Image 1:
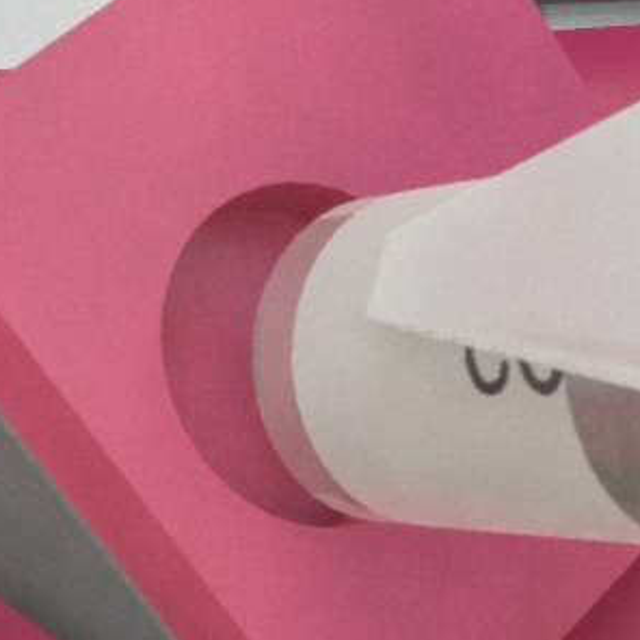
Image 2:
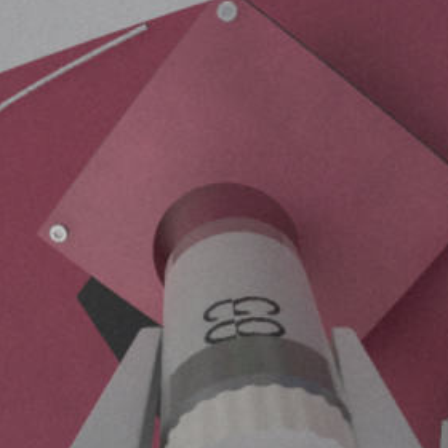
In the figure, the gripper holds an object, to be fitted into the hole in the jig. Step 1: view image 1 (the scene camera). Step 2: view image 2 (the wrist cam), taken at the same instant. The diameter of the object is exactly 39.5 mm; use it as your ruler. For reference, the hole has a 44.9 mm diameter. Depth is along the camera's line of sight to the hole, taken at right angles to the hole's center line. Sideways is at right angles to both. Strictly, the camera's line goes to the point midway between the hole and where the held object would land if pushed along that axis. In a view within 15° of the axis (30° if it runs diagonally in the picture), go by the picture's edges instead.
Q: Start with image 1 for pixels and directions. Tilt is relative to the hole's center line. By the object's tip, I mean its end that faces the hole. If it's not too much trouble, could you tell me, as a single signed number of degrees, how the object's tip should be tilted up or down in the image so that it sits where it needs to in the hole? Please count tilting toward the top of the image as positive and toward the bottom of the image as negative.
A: -10°
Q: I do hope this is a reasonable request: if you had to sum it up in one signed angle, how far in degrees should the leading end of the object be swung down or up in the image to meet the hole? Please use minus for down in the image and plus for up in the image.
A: -10°
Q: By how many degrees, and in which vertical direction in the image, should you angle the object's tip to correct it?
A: 10° down
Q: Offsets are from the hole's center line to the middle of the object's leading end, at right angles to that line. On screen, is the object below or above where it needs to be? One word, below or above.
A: below
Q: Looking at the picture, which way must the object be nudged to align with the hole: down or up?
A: Up
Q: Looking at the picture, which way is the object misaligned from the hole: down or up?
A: Down
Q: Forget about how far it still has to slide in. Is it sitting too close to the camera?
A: No
